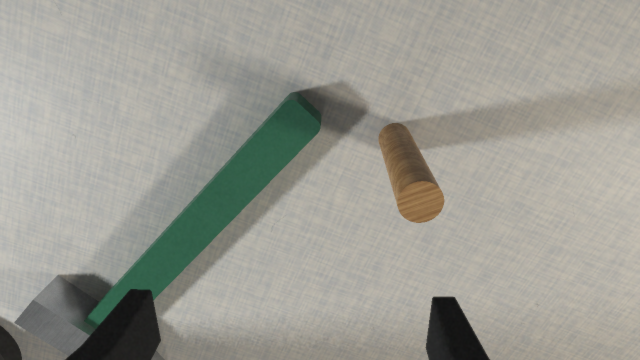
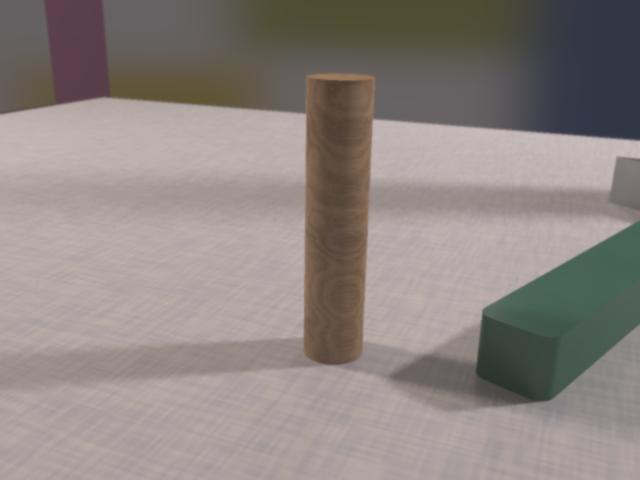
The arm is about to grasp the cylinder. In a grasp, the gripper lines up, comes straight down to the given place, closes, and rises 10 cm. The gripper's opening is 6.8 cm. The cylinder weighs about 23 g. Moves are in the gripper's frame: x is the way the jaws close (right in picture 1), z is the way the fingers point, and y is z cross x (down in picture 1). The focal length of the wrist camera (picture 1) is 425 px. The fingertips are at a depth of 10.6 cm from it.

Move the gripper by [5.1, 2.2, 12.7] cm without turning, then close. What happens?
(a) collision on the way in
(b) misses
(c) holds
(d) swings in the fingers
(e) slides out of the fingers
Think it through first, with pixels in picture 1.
Open fingertips: [346, 189] and [472, 191]
Their height above the table: 7.3 cm
Way in: clear.
The fingers overlap it by 2.6 cm from their tips.
Width at the pads: 2.1 cm
Once gripped, the pads press on it head-on.
Weight: about 23 g
Center of mass: [405, 164], 0.6 cm horizontally from the middle of where it's gripped
The pads can hold that.
Answer: c

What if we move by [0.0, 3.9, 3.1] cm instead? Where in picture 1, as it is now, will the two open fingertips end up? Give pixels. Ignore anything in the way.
[206, 343] and [399, 348]

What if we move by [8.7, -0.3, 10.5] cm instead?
[425, 162] and [573, 164]

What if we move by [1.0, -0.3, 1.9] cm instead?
[215, 264] and [453, 269]

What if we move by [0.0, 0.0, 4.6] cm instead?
[208, 225] and [402, 229]
